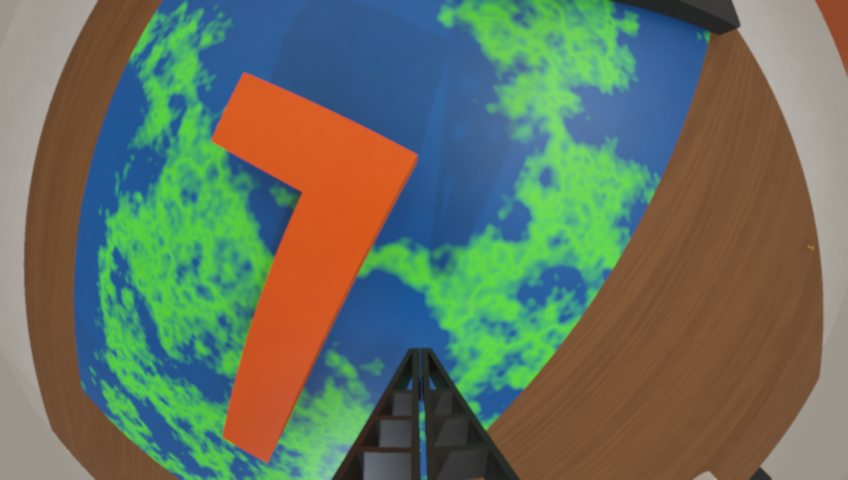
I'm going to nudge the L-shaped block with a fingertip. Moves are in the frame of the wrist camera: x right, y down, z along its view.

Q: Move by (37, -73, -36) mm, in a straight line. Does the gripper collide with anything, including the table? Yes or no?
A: No

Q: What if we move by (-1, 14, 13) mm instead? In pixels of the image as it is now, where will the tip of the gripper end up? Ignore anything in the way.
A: (419, 377)

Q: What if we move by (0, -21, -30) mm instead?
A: (419, 329)

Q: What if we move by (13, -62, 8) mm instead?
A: (454, 202)

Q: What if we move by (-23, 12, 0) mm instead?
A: (363, 384)
